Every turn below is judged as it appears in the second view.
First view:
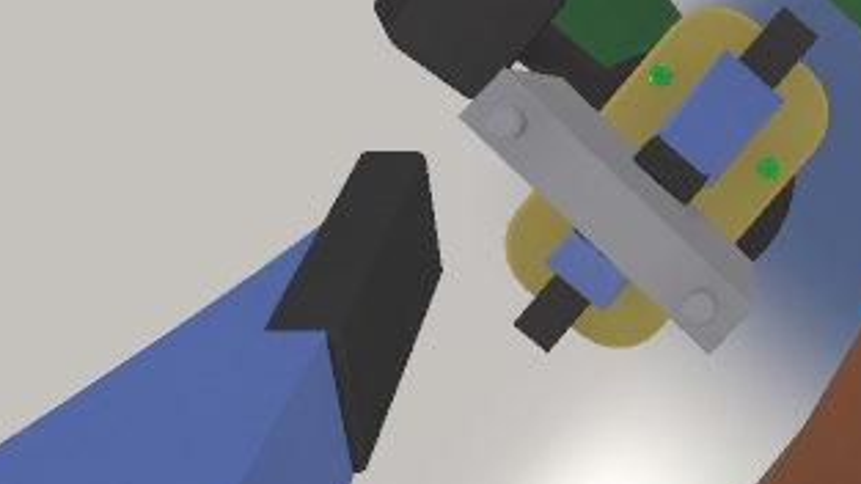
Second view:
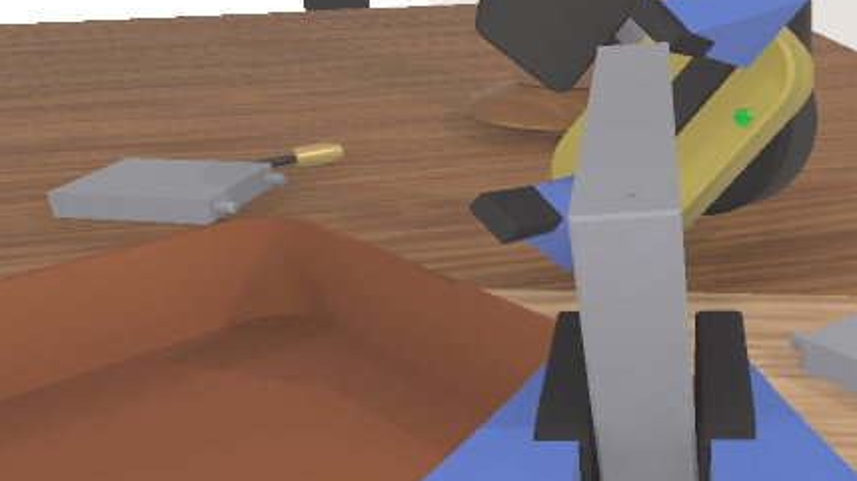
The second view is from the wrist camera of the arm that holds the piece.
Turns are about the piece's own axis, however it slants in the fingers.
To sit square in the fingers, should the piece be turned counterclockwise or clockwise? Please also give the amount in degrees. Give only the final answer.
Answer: clockwise, 3.5°
